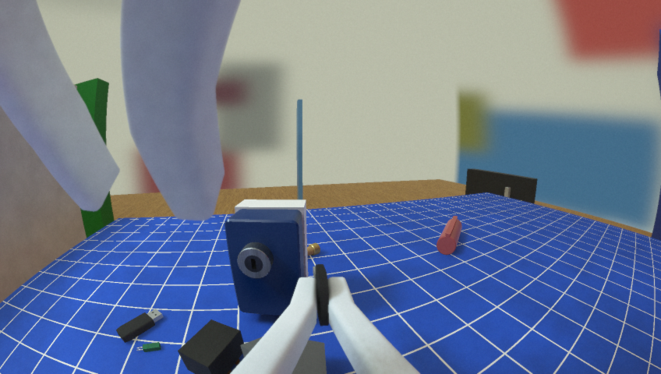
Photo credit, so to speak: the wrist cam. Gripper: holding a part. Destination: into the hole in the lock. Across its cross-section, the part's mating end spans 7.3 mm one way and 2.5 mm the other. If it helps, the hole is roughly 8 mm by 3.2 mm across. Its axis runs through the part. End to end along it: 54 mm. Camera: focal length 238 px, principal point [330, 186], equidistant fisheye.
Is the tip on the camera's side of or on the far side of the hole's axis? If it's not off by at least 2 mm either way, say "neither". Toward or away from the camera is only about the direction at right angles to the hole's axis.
camera's side

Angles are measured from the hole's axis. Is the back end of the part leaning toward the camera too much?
Yes

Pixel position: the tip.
[314, 270]

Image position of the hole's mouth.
[253, 263]

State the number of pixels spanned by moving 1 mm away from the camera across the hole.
1.2

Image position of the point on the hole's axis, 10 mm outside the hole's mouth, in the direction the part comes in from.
[249, 271]

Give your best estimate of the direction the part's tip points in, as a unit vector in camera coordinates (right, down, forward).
[-0.14, 0.07, 0.99]

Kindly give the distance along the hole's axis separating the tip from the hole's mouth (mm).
9.6 mm

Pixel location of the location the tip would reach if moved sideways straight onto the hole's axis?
[249, 270]

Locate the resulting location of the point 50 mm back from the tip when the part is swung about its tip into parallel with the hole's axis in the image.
[312, 324]

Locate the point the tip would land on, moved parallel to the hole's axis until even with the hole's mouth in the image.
[315, 263]
